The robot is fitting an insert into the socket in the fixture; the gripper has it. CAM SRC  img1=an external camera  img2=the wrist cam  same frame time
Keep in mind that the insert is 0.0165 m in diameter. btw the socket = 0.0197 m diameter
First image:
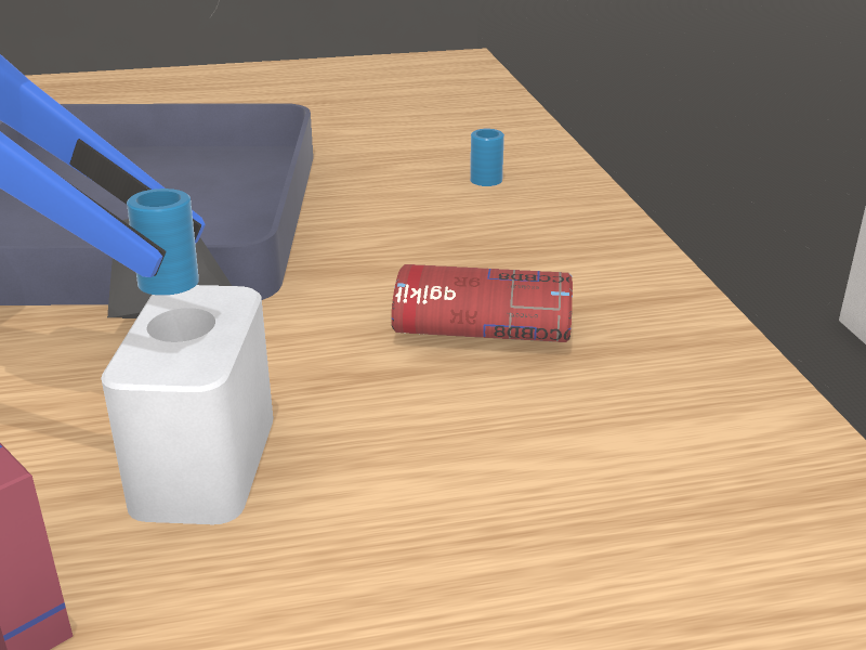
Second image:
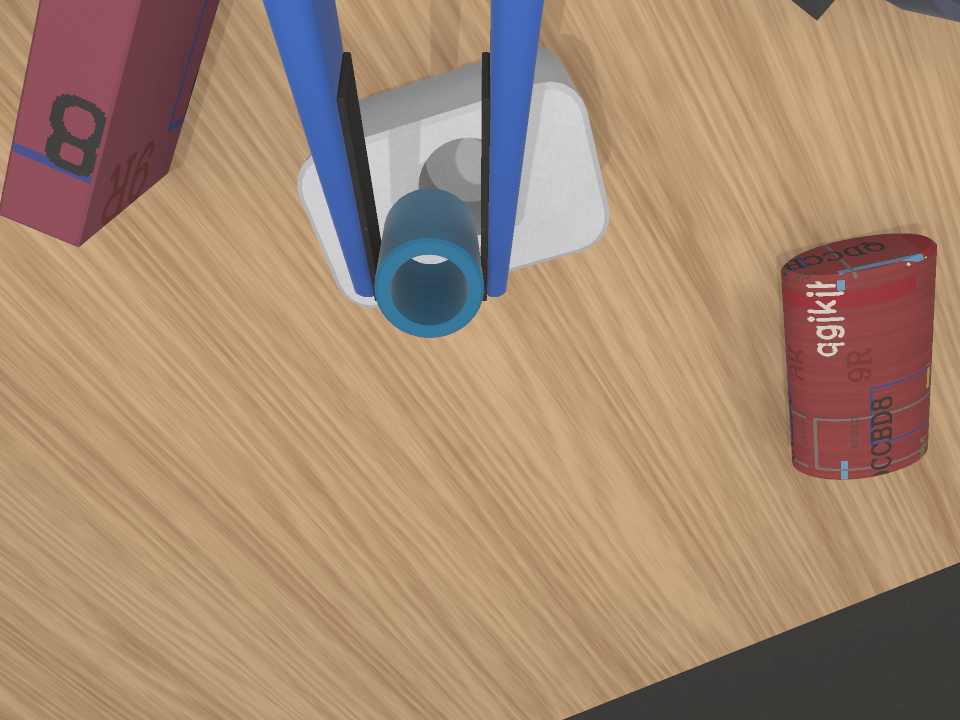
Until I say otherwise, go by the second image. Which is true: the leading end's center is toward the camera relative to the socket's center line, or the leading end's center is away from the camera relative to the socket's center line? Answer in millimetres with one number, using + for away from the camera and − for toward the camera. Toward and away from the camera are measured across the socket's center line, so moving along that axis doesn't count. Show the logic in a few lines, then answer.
The second image: leading end at (430, 233), socket at (468, 188)
The first image: leading end at (168, 282), socket at (181, 324)
Let g be the gap along the axis, d the offset away from the second image's camera, and s the offset to the right in the second image
s ≈ -6.4 mm
In the second image it looks 8.1 mm out along the axis: 0.29 g + 0.95 d + 0.07 s = 8.1
In the first image it looks 12.1 mm out along the axis: 0.87 g - 0.33 d + 0.36 s = 12.1
Solving: g = 17.9 mm, d = 3.5 mm
So: 3.5

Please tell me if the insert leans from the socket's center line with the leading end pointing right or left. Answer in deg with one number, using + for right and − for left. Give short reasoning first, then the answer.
Leading end at (430, 233)
20 mm back along its center line: (429, 278)
If it were straight, that would be at (423, 278)
The difference has a component of 5.9 px right
At about 6.45 px/mm, that's 5.9 / 6.45 = 0.9 mm
Its rear end leans asin(0.9 / 20) = 3° that way, so its leading end points left
So: -3
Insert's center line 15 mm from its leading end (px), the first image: (162, 232)
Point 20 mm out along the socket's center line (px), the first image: (172, 263)
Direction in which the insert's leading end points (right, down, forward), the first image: [-0.02, 0.88, 0.47]
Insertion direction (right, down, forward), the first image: [0.00, 0.86, 0.51]
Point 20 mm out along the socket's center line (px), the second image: (467, 223)
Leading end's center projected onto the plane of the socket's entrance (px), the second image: (435, 201)
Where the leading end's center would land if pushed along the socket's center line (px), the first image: (176, 337)
